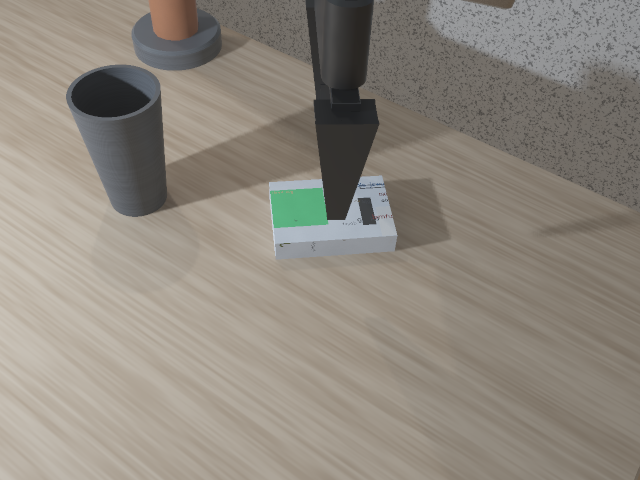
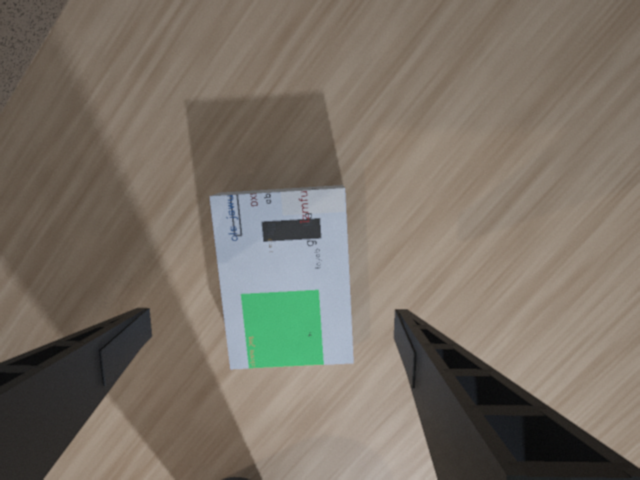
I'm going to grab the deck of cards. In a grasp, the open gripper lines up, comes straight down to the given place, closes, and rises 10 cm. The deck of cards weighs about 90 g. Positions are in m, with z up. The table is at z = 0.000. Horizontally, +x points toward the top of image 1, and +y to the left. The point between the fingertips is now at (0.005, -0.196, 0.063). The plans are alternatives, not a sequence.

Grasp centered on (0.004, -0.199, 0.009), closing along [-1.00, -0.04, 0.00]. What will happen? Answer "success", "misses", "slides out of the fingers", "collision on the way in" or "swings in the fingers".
success

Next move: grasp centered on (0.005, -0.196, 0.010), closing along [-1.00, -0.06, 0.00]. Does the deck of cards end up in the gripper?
Yes

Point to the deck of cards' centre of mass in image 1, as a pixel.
(330, 216)

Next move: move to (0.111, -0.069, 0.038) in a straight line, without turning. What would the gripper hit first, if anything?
The cup

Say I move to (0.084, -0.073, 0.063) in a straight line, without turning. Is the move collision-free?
No.

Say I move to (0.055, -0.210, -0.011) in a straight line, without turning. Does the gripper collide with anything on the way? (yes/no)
yes

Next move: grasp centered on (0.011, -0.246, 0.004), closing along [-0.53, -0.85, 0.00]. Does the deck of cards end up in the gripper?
No

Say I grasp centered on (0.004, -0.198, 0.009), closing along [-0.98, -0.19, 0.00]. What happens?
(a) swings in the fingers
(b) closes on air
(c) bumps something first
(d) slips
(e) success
e

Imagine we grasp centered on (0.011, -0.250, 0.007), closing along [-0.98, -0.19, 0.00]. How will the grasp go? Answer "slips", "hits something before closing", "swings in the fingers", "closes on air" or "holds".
slips

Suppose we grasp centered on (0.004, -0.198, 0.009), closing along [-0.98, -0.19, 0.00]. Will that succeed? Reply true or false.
true

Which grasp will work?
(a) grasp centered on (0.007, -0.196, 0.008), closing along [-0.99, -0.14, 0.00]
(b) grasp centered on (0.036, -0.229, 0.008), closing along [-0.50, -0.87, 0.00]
(a)
